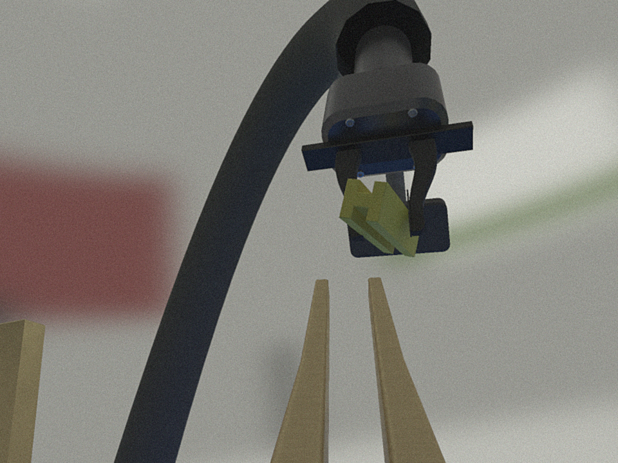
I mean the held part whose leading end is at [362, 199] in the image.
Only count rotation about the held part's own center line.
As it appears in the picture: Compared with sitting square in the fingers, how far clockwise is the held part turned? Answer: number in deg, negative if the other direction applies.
+16.0
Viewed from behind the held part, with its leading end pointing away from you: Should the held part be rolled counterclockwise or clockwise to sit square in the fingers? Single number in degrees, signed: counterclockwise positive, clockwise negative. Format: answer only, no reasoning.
-16.0
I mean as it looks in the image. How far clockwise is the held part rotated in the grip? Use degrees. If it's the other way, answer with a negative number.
+16.0
